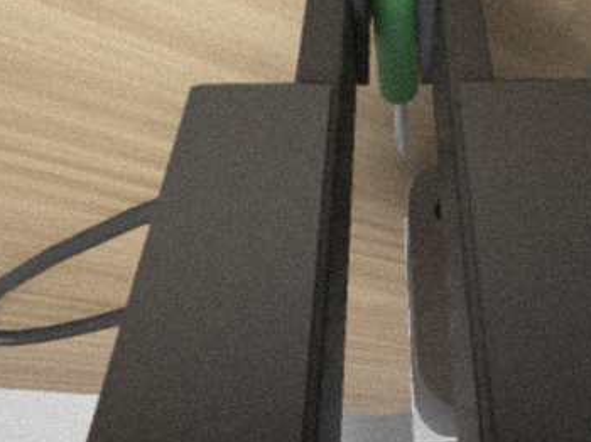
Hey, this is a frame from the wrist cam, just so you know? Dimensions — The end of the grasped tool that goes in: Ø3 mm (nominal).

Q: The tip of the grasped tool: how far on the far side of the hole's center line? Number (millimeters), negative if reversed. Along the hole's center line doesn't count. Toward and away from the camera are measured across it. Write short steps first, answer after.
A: Tip at (402,154), hole at (445,209)
Gap along the axis ≈ 23.9 mm
Pushed straight in, it lands at (402,195)
Its miss has a component of 9.0 px away from the camera
Scale that way ≈ 3.79 px/mm
Offset = 9.0 / 3.79 = 2.4 mm
Answer: 2.4
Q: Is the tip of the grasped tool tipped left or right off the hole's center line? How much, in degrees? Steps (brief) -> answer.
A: Tip at (402,154)
50 mm back along its center line: (395,28)
If it were straight, that would be at (403,22)
The difference has a component of 7.3 px left
At about 5.62 px/mm, that's 7.3 / 5.62 = 1.3 mm
Its rear end leans asin(1.3 / 50) = 1° that way, so its tip points right
Answer: right, 1 degree
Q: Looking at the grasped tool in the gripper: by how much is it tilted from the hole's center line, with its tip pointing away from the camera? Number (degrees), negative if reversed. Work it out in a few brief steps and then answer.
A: If it were straight, the grasped tool would be seen about 26° from end-on
It's seen about 25° from end-on
Its rear end leans 26 - 25 = 1° toward the camera, so its tip points away from the camera
Answer: 1
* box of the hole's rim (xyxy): [434, 198, 455, 220]
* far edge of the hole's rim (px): (445,198)
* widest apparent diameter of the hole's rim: 22 px
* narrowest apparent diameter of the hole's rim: 20 px
